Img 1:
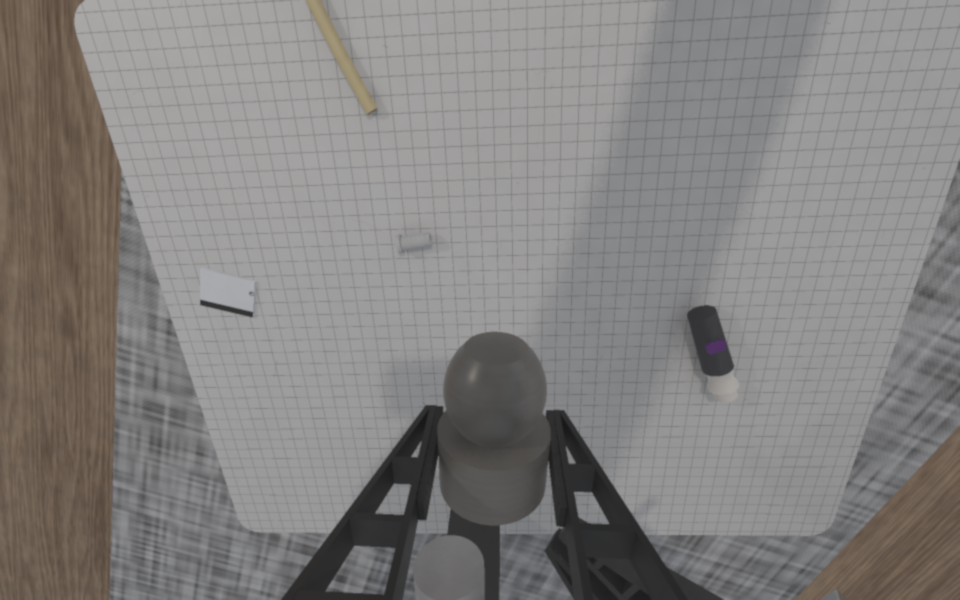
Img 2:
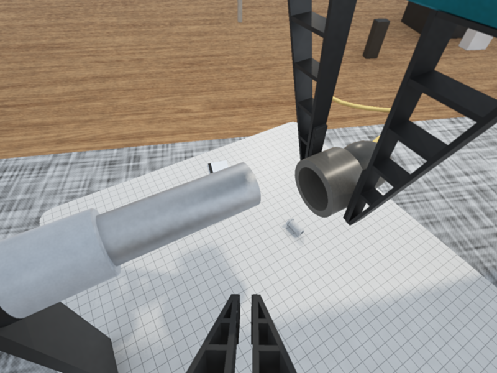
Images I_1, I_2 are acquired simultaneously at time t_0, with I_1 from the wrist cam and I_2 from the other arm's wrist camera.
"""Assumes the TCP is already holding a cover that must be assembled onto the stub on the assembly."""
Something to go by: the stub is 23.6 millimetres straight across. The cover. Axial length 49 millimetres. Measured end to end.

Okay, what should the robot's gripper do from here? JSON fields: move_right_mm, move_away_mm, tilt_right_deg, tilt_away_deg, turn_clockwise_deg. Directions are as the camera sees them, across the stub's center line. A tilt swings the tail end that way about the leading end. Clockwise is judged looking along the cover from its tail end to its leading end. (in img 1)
{"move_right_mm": -15.0, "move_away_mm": -5.3, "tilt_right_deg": -1, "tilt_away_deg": 3, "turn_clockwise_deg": 0}
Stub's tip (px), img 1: (448, 565)
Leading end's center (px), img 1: (492, 479)
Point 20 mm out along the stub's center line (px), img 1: (446, 521)
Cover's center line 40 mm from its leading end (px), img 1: (495, 374)
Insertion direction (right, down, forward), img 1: [0.01, 0.92, 0.38]
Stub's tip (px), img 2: (249, 183)
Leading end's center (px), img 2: (312, 189)
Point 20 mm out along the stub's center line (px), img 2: (281, 170)
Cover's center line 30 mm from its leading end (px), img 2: (355, 169)
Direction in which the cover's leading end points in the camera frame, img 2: [-0.88, 0.37, -0.29]
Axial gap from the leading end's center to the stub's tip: 3.12 cm
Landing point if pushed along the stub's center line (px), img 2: (263, 211)
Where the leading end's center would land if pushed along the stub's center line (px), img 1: (492, 549)
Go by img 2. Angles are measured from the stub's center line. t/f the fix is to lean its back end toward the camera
false
